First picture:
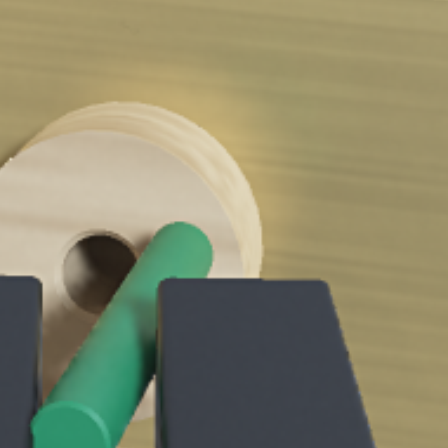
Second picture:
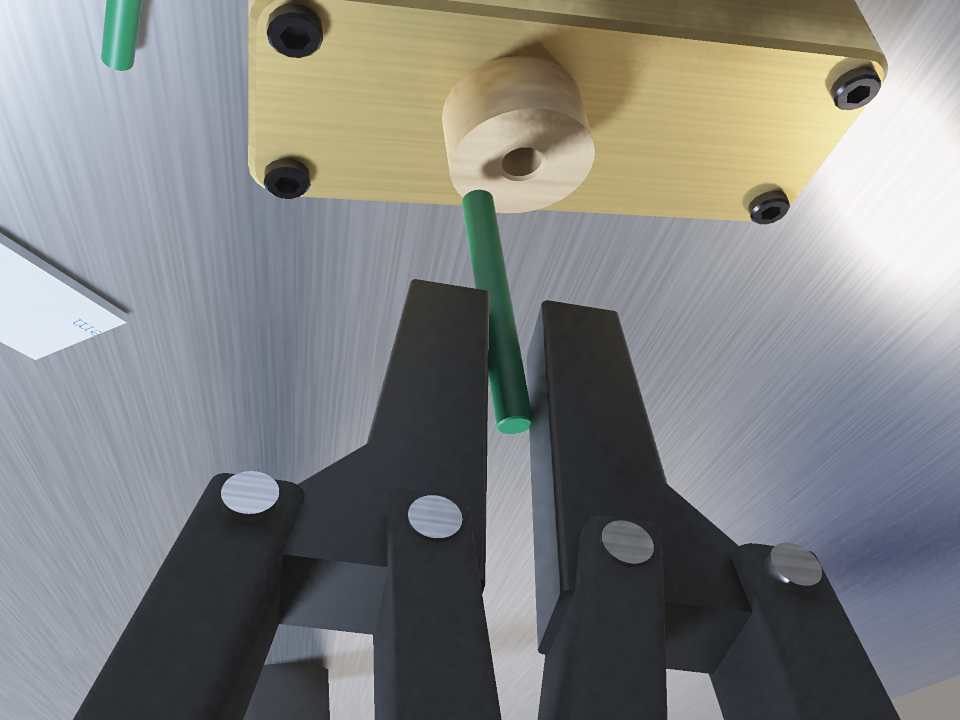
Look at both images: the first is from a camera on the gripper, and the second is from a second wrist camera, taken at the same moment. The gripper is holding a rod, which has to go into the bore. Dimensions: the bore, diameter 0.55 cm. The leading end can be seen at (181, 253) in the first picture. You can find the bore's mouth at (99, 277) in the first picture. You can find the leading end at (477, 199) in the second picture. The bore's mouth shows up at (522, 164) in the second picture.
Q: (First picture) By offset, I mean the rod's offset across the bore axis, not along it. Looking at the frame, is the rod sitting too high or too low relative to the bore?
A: Too high
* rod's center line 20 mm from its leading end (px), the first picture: (123, 351)
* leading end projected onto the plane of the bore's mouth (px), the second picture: (474, 179)
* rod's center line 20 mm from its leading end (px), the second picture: (497, 321)
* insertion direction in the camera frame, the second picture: [-0.13, -0.85, 0.51]
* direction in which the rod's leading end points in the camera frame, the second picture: [-0.13, -0.85, 0.51]
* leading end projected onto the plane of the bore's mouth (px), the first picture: (190, 238)
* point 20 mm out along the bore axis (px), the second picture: (546, 283)
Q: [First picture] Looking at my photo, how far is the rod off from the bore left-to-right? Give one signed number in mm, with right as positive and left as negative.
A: +6.3 mm
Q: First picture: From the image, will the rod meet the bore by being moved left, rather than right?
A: Yes
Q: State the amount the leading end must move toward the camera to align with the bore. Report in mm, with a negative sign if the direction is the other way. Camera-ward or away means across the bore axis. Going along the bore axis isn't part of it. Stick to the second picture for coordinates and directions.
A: 1.0
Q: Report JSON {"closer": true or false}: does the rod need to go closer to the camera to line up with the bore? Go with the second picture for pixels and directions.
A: {"closer": true}
